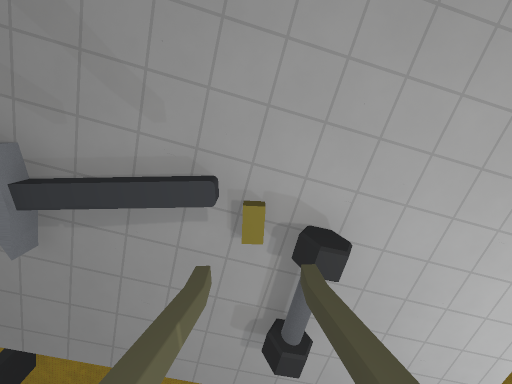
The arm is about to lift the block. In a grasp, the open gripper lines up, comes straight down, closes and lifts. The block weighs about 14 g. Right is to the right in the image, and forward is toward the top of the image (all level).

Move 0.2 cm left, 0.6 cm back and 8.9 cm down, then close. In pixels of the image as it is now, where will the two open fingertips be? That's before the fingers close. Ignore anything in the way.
(225, 225) and (282, 224)

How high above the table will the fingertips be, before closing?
1.3 cm

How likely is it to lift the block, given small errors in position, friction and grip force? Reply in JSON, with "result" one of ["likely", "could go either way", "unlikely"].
{"result": "could go either way"}

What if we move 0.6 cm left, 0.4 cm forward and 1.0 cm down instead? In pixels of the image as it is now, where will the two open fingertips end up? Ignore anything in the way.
(205, 261) and (289, 260)

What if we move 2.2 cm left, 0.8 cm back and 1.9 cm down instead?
(187, 267) and (266, 265)

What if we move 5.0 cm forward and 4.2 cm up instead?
(186, 241) and (327, 239)

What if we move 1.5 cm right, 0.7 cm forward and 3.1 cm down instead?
(236, 242) and (312, 241)
